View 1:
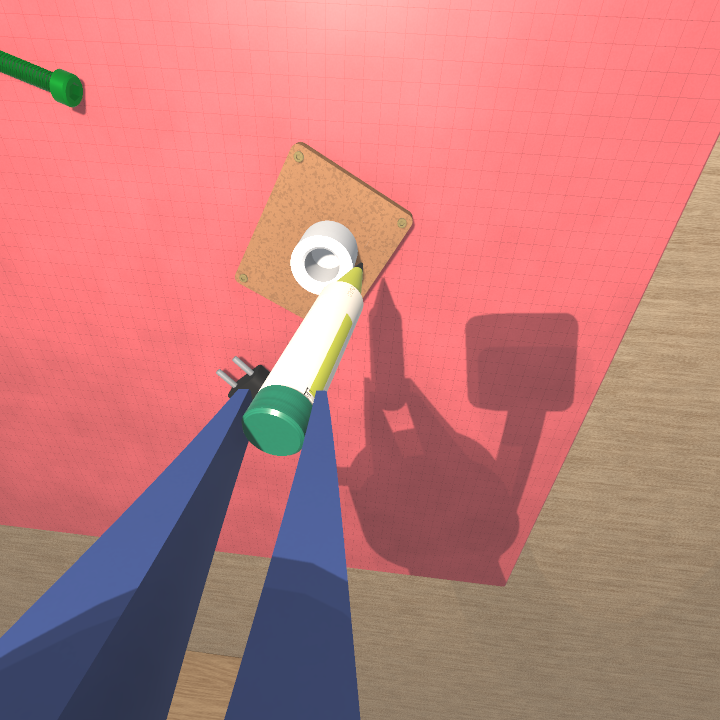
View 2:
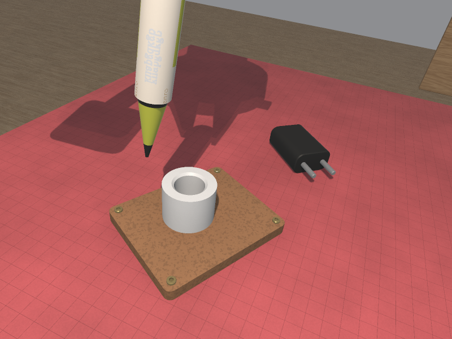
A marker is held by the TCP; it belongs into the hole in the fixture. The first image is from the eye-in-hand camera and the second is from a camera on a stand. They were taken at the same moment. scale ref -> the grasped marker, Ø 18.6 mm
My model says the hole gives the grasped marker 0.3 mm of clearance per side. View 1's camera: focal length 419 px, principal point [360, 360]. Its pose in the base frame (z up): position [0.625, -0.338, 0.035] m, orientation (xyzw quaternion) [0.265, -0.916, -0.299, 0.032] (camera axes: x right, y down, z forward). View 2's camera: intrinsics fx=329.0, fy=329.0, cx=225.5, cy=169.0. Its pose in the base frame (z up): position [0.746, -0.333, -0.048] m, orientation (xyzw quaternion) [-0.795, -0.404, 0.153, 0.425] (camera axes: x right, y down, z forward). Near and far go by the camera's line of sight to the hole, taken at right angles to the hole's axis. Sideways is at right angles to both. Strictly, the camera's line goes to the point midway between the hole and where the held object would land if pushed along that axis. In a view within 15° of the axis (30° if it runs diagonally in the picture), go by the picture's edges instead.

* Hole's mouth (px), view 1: [321, 266]
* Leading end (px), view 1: [361, 264]
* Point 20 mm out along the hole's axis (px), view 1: [314, 281]
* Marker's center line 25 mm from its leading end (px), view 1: [349, 287]
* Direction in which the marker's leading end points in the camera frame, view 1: [0.22, -0.59, 0.78]
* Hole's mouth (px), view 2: [189, 183]
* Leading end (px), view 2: [146, 156]
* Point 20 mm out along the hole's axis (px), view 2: [191, 156]
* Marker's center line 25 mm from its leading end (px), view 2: [150, 118]
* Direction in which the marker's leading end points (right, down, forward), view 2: [-0.22, 0.78, 0.58]
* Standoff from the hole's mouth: 17.8 mm
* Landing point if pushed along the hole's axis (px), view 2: [148, 180]
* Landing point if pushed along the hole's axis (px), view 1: [364, 251]
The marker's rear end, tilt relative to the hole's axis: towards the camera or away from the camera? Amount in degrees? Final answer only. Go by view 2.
1 deg towards
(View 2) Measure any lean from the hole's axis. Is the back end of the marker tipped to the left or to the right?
right
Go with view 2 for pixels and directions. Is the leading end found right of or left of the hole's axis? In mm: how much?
25.0 mm left
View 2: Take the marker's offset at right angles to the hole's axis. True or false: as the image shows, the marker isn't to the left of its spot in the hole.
False
